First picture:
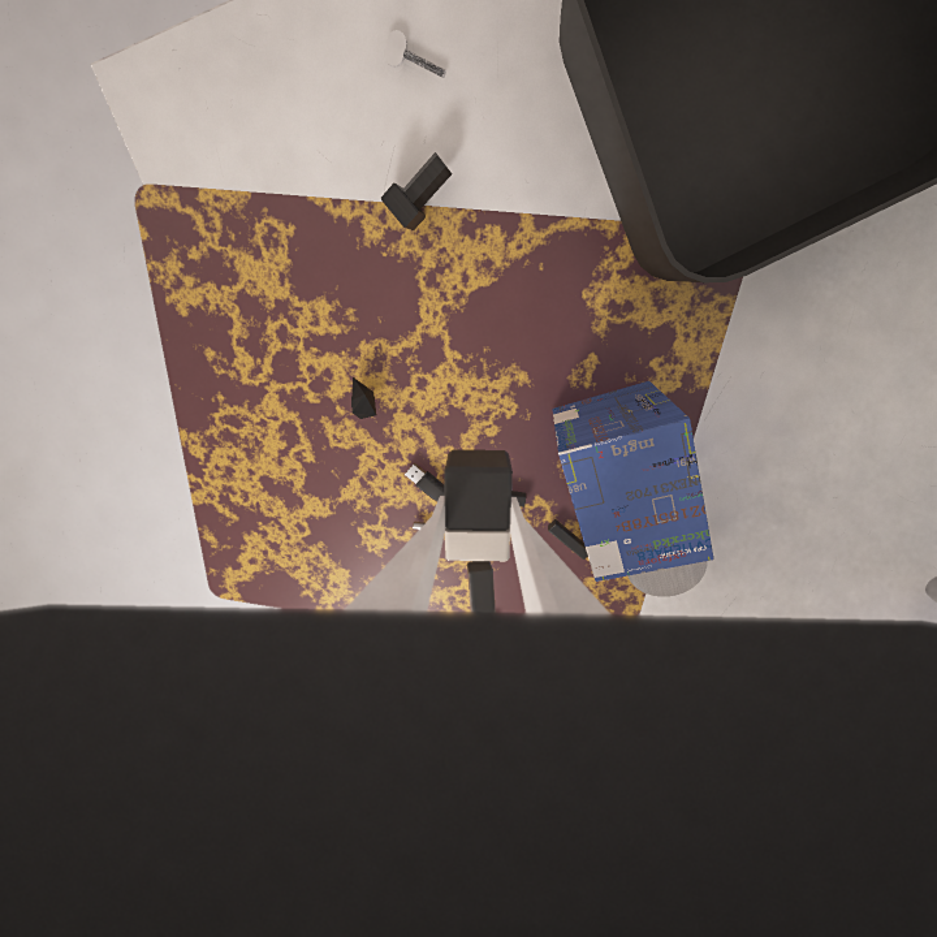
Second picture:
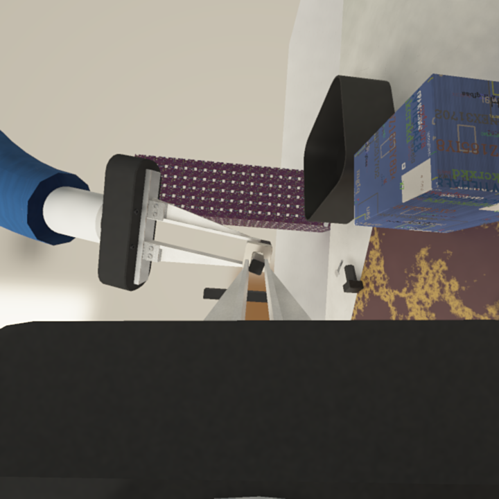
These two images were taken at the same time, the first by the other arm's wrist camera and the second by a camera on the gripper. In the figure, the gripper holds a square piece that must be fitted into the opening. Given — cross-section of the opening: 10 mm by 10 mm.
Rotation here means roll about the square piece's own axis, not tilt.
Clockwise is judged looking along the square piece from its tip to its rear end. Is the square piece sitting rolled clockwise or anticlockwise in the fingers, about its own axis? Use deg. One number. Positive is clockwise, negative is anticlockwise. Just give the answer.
-21.7
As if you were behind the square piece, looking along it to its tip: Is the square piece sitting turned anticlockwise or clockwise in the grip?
Clockwise
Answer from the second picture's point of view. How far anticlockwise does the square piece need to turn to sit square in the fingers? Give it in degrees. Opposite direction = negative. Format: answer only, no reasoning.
21.7
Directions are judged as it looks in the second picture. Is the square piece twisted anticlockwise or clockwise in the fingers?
Clockwise
